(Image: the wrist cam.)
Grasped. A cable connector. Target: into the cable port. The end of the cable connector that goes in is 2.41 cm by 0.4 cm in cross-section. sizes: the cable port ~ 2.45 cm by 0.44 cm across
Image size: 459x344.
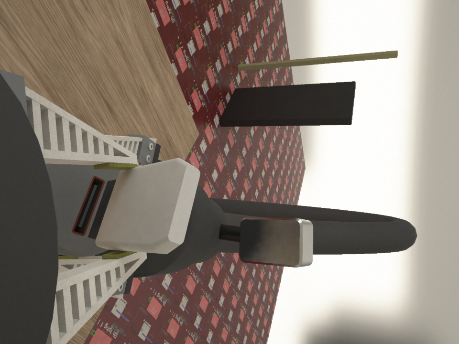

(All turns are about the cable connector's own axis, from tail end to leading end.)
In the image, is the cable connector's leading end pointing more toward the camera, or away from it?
Away

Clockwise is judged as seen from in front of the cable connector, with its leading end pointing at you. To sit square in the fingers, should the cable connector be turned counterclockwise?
No
